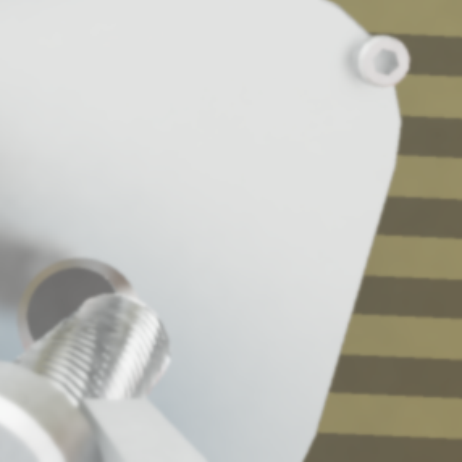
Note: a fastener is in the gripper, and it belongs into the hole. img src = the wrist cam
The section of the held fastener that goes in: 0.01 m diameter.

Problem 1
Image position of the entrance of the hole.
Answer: (79, 319)
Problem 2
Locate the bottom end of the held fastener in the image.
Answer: (120, 340)
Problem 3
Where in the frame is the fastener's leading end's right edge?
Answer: (170, 349)
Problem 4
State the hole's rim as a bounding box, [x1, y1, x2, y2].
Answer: [30, 271, 127, 367]
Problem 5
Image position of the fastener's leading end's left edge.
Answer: (71, 332)
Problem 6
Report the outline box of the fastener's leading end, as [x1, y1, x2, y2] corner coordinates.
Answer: [72, 292, 170, 389]
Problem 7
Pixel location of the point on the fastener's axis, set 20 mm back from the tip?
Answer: (59, 403)
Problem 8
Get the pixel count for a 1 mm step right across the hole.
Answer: 9.2
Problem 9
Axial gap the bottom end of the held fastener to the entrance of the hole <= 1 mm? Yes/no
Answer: No
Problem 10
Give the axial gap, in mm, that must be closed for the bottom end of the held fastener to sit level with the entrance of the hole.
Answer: 10 mm
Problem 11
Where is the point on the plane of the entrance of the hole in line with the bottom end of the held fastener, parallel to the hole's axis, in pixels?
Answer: (87, 311)
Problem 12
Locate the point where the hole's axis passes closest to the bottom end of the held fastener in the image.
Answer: (111, 349)
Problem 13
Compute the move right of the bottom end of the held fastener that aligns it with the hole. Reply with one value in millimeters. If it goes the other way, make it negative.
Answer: -1
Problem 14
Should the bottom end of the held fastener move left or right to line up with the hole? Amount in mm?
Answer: 1 mm left
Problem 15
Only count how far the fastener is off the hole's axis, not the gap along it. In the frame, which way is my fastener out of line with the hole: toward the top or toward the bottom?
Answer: top
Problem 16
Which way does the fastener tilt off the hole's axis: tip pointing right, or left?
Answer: Right
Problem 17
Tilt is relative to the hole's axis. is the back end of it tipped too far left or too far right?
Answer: left
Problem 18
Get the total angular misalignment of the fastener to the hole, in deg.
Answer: 33.9
